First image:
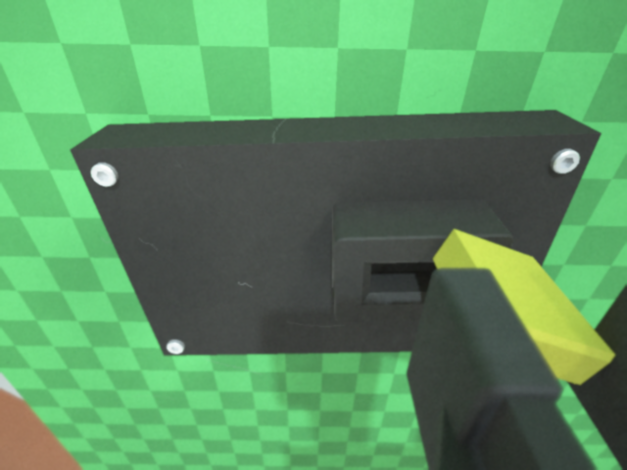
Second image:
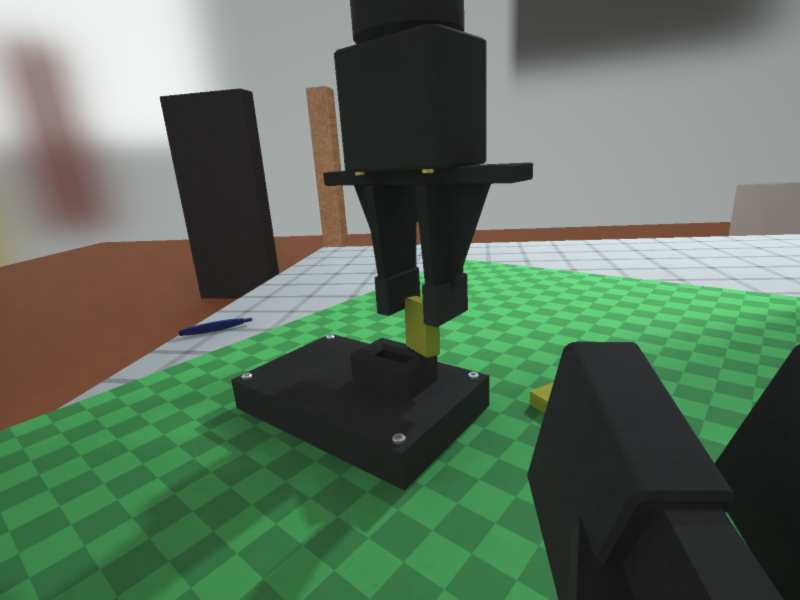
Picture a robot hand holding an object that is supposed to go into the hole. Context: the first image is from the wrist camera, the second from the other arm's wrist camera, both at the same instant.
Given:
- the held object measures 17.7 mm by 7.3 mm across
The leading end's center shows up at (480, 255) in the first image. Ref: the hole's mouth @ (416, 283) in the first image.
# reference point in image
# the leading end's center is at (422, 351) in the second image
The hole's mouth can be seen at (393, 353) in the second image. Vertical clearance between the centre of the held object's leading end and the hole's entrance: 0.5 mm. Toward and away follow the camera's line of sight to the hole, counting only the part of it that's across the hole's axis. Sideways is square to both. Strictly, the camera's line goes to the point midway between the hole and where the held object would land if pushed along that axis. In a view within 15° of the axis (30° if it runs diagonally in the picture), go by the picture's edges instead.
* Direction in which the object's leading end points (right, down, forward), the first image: [0.02, -0.54, 0.84]
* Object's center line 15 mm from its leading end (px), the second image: (421, 320)
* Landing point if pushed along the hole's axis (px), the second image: (422, 352)
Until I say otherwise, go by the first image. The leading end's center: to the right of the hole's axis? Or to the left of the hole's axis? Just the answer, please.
Right
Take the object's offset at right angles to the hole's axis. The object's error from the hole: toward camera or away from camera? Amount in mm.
Toward camera, 1.5 mm.
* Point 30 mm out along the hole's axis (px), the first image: (466, 430)
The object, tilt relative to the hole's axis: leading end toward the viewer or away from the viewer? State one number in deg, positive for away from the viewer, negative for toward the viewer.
2
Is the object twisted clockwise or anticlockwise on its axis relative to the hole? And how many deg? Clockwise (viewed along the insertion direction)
23 deg clockwise
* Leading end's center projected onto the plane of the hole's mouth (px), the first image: (480, 253)
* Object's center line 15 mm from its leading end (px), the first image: (516, 310)
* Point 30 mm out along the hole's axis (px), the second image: (388, 291)
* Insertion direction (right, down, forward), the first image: [0.01, -0.58, 0.82]
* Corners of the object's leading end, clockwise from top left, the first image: (453, 231), (523, 256), (505, 276), (438, 253)
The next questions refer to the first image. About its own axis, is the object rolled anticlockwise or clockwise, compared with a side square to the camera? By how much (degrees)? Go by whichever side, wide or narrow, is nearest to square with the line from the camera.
31 deg anticlockwise
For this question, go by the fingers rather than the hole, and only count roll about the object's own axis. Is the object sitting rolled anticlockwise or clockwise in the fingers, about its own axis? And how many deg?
21 deg clockwise
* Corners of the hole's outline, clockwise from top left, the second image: (371, 352), (383, 345), (415, 354), (404, 361)
